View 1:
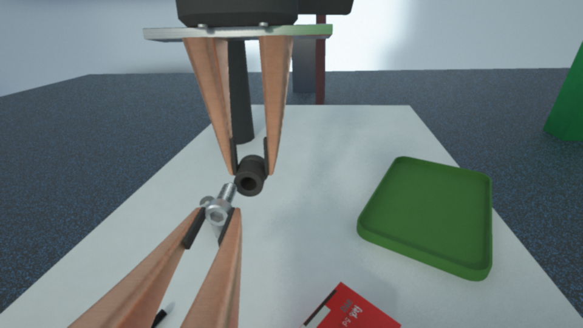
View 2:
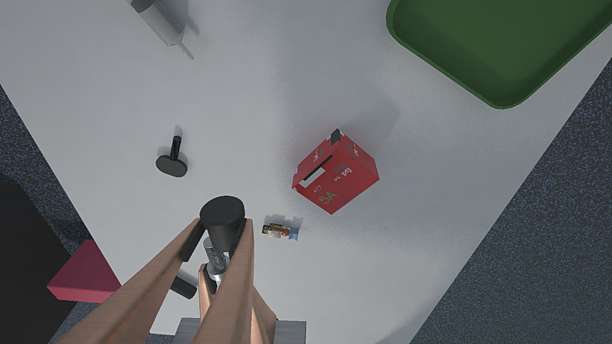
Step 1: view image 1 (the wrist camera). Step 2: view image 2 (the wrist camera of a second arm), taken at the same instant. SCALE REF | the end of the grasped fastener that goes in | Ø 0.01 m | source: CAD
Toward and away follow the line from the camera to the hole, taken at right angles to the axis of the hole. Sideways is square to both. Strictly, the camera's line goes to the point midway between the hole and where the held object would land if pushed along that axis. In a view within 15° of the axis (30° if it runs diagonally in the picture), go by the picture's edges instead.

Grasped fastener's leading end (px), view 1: (230, 187)
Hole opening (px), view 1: (248, 184)
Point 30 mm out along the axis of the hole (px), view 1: (238, 212)
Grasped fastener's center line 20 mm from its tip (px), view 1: (222, 205)
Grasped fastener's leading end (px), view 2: (211, 240)
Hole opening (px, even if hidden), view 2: (229, 238)
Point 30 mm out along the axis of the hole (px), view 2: (237, 268)
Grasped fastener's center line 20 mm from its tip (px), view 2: (217, 261)
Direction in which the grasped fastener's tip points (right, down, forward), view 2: [-0.01, -0.81, -0.58]
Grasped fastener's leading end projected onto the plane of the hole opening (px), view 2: (210, 237)
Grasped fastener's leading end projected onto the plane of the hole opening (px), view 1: (231, 185)
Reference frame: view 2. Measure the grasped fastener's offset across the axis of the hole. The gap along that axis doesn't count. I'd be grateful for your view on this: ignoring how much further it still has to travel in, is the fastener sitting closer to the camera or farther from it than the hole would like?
farther
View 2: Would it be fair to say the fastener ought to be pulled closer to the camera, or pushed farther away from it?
pulled
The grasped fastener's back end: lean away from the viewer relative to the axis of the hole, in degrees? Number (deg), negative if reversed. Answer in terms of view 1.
0
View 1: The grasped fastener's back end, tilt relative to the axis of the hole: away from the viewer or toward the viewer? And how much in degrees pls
0°
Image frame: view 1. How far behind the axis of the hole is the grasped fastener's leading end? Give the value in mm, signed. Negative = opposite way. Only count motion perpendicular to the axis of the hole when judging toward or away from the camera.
5.4
